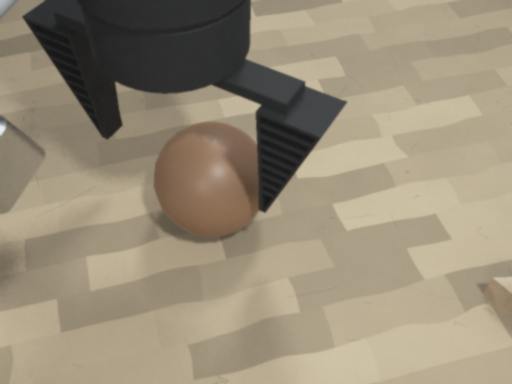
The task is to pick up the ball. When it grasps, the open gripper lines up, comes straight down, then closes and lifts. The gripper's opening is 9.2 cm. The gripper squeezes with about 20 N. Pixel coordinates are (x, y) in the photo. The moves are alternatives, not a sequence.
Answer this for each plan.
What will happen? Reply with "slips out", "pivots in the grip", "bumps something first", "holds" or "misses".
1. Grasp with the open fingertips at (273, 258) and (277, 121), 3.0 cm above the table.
slips out
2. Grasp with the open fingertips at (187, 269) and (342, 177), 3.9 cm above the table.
misses
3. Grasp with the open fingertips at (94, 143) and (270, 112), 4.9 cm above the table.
slips out
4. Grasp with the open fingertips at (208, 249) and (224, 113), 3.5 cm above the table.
holds
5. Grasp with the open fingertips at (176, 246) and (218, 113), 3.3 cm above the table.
holds
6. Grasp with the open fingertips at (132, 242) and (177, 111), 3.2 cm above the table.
slips out
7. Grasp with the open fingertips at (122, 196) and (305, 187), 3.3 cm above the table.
holds
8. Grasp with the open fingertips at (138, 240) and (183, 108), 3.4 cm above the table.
slips out
